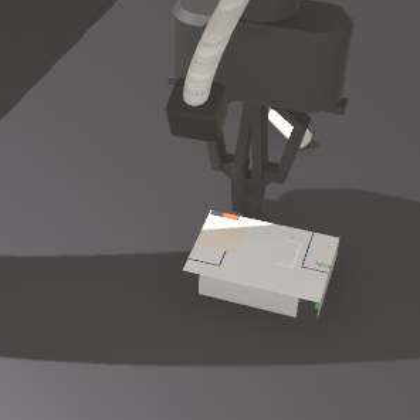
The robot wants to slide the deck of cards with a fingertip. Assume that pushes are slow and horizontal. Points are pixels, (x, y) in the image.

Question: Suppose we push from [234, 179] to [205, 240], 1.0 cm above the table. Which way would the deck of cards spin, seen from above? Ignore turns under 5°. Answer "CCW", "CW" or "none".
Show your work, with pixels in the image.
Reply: In the image, it goes mostly down.
The center of mass is at [261, 263].
The push's line passes left of the center of mass.
Pushing down, left of the center of mass, turns it counterclockwise.
Answer: CCW
